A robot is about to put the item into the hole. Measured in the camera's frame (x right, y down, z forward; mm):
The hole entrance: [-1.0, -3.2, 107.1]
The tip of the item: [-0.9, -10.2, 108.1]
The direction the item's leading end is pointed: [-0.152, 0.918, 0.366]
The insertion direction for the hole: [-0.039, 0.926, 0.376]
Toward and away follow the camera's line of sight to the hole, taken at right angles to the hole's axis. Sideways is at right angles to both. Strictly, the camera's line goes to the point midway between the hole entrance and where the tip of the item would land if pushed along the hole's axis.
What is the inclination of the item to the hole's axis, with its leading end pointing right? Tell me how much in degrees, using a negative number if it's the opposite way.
-7
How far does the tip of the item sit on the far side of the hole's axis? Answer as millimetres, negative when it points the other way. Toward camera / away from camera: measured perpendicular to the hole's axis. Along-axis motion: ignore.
+3.5
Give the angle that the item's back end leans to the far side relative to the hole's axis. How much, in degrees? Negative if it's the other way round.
0
